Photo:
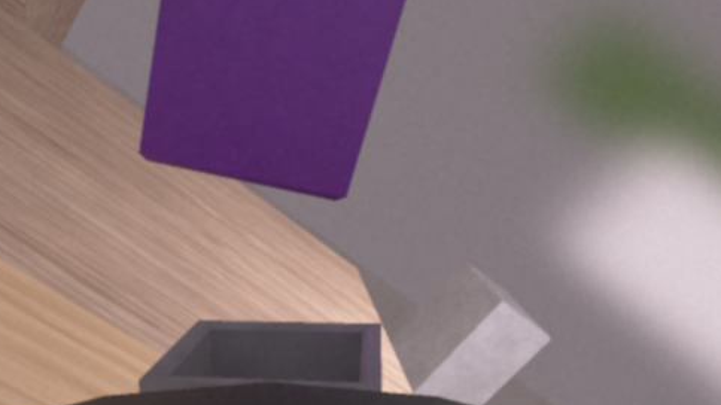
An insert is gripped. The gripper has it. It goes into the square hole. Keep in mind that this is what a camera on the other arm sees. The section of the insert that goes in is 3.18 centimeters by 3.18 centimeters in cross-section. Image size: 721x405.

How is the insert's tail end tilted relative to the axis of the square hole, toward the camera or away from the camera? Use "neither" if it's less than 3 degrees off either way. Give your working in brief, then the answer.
If it were straight, the insert would be seen about 89° from end-on
It's seen about 78° from end-on
Its tail end leans 89 - 78 = 11° toward the camera, so its tip points away from the camera
Answer: Toward
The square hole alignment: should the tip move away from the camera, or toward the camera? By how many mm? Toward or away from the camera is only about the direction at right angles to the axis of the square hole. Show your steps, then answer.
Tip at (239, 159), square hole at (273, 348)
Gap along the axis ≈ 33.8 mm
Pushed straight in, it lands at (245, 348)
Its miss has a component of 1.0 px away from the camera
Scale that way ≈ 1.56 px/mm
Offset = 1.0 / 1.56 = 0.6 mm
Answer: 0.6 mm toward
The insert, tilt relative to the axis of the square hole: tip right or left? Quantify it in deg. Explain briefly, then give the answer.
Tip at (239, 159)
20 mm back along its center line: (266, 31)
If it were straight, that would be at (235, 29)
The difference has a component of 31.5 px right
At about 6.3 px/mm, that's 31.5 / 6.3 = 5.0 mm
Its tail end leans asin(5.0 / 20) = 14° that way, so its tip points left
Answer: 14 degrees left
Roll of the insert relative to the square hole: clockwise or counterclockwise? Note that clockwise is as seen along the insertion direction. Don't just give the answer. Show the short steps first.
Across its tip, its midline runs from (153, 140) to (321, 177)
Matched to the square hole, that would run from (158, 136) to (322, 182)
So it's rolled about 14° counterclockwise
Answer: Counterclockwise
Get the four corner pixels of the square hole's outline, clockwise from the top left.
(210, 324), (363, 327), (359, 380), (165, 373)
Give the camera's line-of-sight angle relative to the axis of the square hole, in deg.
73
